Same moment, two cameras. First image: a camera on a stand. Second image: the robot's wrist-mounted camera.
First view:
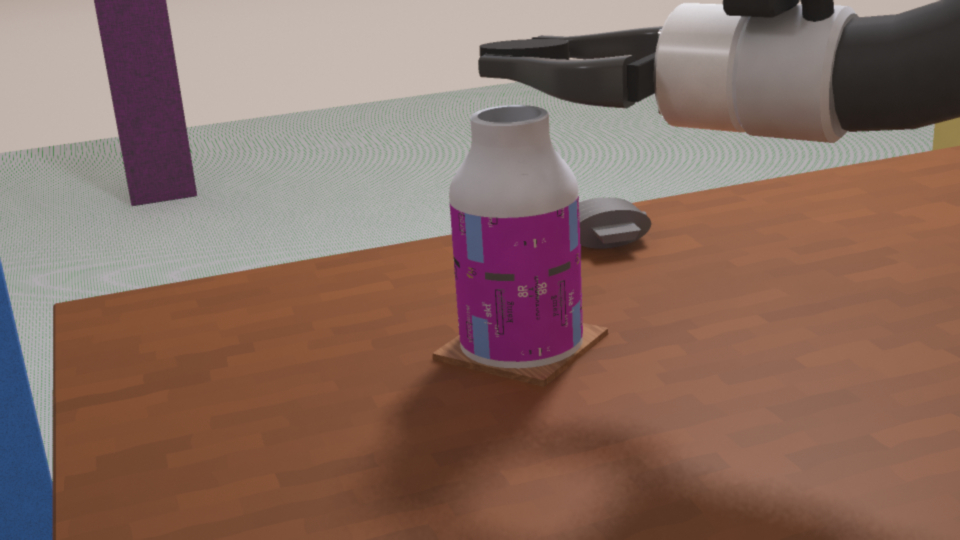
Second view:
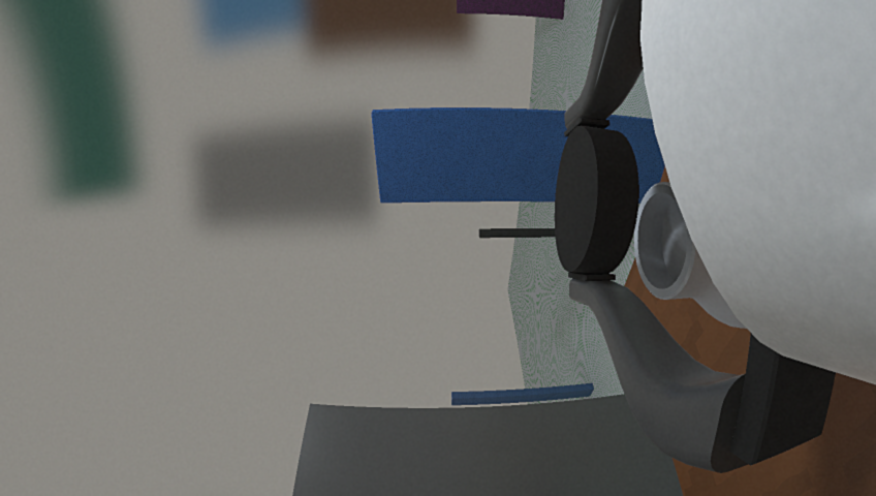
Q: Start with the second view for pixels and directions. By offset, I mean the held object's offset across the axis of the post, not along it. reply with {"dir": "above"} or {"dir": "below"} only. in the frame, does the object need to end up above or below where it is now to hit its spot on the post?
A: {"dir": "below"}

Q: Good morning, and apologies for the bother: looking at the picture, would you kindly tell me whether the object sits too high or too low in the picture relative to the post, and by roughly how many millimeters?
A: Too high, by 13.0 mm

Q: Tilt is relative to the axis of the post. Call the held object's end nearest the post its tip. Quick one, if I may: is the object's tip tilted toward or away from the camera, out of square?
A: Toward

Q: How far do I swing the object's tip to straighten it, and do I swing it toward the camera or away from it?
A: 3°, away from the camera

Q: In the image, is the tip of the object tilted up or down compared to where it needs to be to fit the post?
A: down

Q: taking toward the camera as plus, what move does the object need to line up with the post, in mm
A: -2.4 mm
